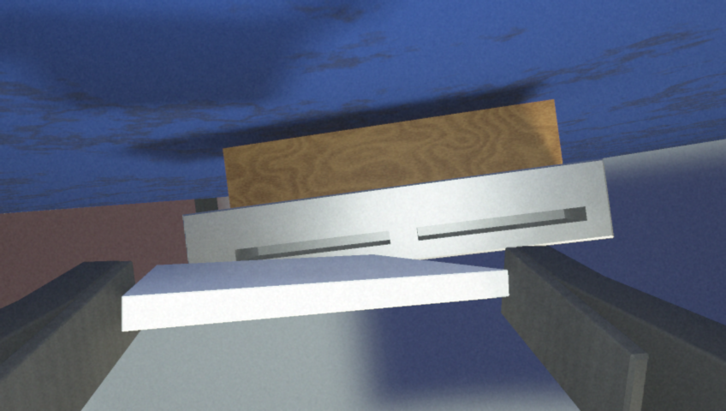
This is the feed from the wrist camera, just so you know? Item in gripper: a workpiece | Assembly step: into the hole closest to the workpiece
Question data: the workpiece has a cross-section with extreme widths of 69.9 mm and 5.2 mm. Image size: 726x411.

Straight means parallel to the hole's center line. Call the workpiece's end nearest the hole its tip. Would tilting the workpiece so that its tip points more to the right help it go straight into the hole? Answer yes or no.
yes
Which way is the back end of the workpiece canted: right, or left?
It's canted right.
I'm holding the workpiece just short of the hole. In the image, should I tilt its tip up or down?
Up
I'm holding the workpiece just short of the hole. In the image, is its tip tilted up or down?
Down
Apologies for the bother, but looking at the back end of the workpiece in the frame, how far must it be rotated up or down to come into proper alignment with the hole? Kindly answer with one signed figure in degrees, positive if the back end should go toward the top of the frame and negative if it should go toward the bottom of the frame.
-3°
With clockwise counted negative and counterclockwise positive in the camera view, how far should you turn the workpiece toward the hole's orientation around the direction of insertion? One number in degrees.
+6°
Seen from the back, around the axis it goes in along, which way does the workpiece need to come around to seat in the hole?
Counterclockwise
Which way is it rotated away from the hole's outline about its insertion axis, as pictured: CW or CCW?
CW
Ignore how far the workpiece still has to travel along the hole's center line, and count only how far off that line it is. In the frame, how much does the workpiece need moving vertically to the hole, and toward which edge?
1.4 mm, toward the top edge
